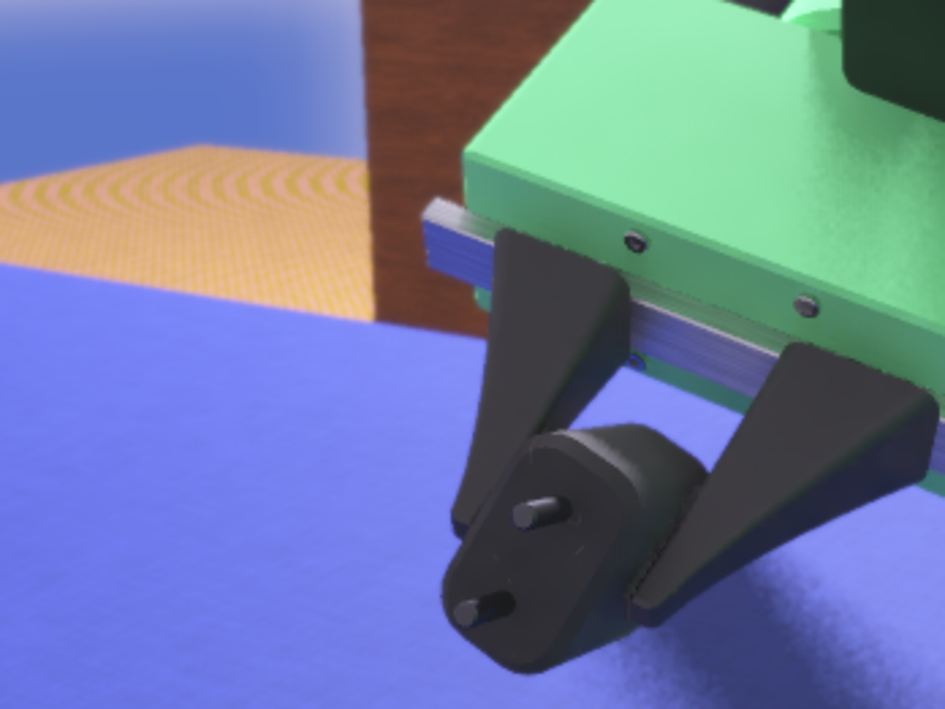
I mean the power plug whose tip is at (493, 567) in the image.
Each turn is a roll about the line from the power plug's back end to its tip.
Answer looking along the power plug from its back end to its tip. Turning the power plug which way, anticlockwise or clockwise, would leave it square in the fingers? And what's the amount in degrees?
11.1° clockwise
